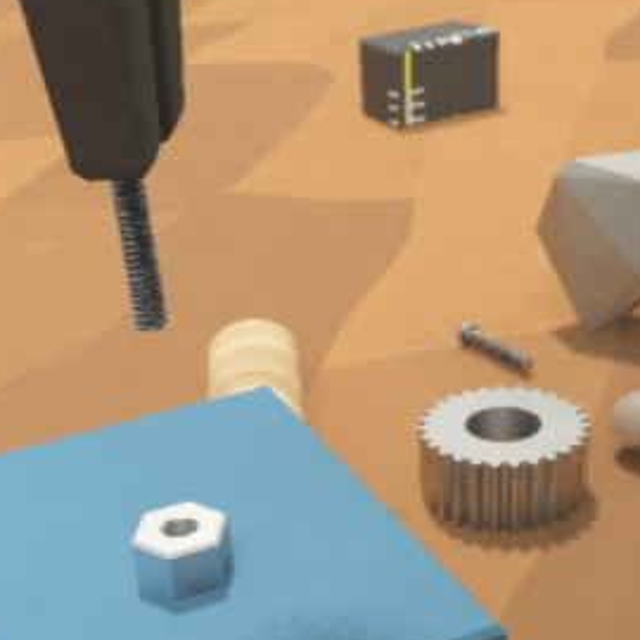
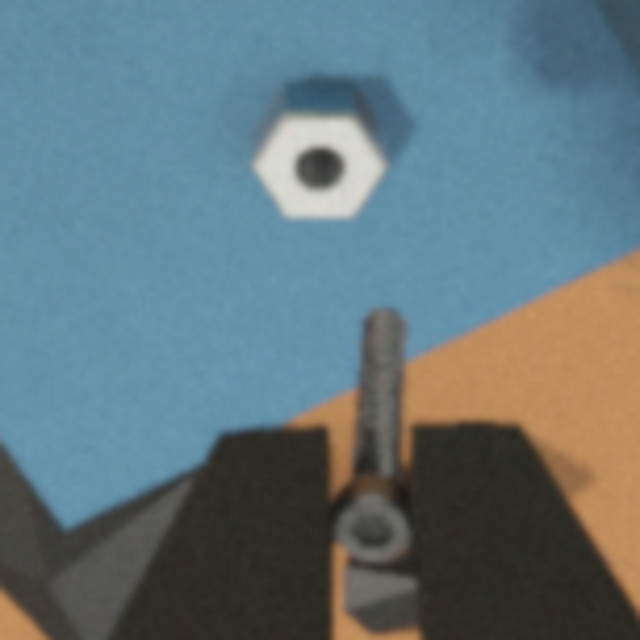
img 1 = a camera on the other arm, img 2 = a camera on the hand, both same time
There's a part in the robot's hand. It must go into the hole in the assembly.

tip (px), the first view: [151, 327]
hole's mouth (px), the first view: [179, 526]
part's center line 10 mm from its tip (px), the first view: [131, 209]
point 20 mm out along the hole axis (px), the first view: [150, 336]
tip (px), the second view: [384, 324]
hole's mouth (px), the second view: [319, 169]
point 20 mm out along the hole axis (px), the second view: [320, 321]
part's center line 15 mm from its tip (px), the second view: [375, 475]
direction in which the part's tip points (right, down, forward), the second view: [0.07, -0.36, 0.93]
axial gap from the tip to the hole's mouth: 22.7 mm
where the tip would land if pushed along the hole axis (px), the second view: [376, 150]
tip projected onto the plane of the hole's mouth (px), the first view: [186, 550]
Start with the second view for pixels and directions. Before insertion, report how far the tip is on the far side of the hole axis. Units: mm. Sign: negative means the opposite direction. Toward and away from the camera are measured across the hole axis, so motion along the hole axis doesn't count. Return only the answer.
-1.4
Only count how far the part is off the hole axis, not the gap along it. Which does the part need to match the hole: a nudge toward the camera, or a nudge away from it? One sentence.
It needs a nudge away from the camera.
